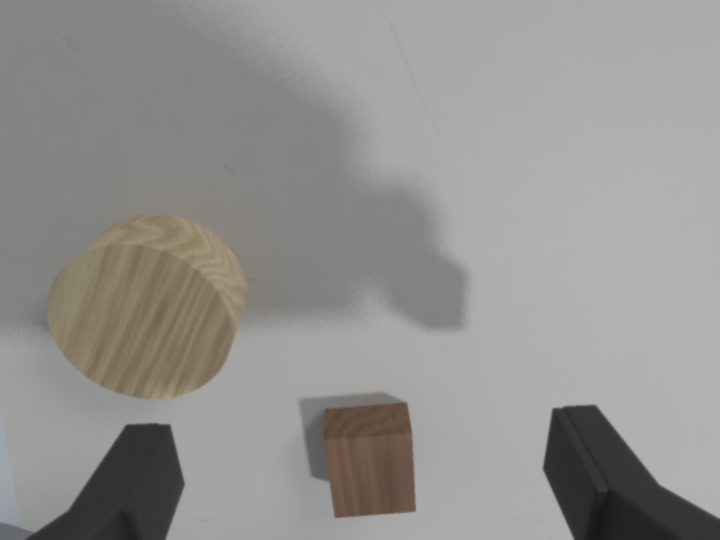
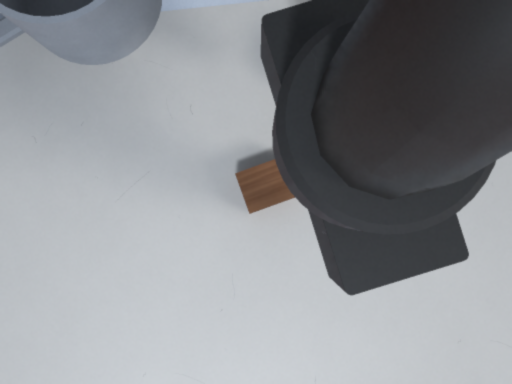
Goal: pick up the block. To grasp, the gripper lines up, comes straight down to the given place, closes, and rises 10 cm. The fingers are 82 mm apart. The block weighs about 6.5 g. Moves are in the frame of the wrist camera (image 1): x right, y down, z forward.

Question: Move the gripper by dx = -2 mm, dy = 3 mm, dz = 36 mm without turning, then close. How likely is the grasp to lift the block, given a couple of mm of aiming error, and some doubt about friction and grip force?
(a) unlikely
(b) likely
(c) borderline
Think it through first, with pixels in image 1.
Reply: Open fingertips: [216, 421] and [495, 409]
Their height above the table: 7 mm
Way in: clear.
The fingers overlap it by 6 mm from their tips.
Width at the pads: 25 mm
Once gripped, the pads press on it head-on.
Weight: about 6.5 g
Center of mass: [370, 460], 14 mm horizontally from the middle of where it's gripped
The pads can hold that.
Answer: b

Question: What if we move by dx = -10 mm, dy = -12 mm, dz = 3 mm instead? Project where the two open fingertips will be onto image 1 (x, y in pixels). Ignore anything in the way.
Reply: [139, 395] and [498, 380]

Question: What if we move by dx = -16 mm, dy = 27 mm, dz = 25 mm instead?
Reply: [152, 519] and [454, 505]

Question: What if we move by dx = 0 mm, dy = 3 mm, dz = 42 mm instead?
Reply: [227, 414] and [496, 403]

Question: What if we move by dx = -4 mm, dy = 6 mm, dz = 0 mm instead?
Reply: [160, 479] and [528, 463]

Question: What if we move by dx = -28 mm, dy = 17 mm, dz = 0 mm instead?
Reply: [52, 529] and [420, 513]
